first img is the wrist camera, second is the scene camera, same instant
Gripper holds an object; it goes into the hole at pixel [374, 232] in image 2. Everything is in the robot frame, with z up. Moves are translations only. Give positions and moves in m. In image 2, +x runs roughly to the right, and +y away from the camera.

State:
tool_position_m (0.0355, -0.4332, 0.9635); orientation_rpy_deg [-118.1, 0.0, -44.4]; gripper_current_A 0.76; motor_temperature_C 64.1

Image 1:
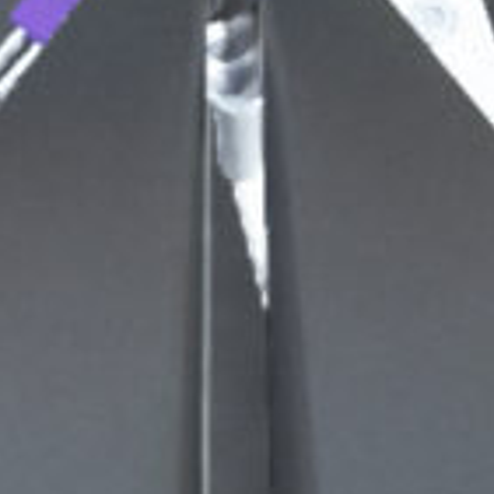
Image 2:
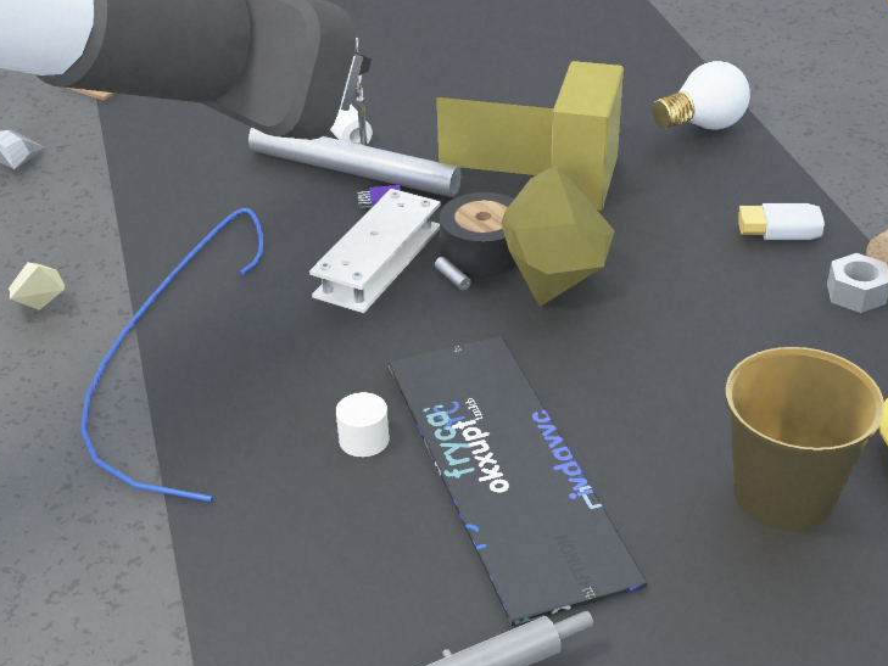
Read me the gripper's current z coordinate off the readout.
0.9635 m
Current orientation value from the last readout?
[-118.1, 0.0, -44.4]
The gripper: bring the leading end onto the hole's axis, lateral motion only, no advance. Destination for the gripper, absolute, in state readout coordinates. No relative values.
(0.0379, -0.4551, 0.9635)
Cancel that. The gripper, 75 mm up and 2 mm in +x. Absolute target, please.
(0.0375, -0.4332, 1.0385)
